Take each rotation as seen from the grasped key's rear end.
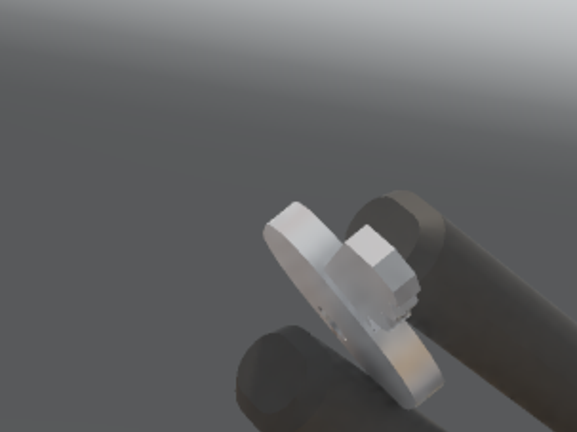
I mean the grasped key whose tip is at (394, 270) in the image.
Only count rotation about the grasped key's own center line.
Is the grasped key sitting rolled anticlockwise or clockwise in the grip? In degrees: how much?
Anticlockwise, 12 deg

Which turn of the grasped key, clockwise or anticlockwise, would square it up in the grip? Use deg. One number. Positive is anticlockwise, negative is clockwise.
-12

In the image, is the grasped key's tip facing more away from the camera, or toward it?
Toward
